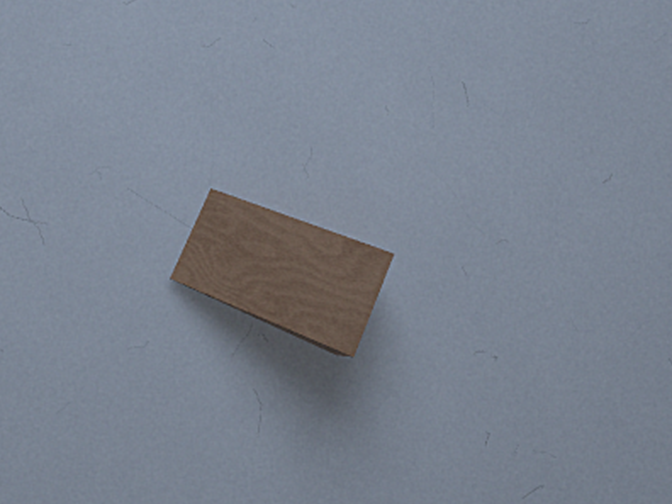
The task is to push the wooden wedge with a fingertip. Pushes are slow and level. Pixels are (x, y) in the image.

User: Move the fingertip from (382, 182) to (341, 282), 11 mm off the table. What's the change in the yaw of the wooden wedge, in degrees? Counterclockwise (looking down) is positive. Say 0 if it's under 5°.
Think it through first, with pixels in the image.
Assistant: In the image, it goes mostly down.
The center of mass is at (299, 279).
The push's line passes right of the center of mass.
Pushing down, right of the center of mass, turns it clockwise.
Answer: -18
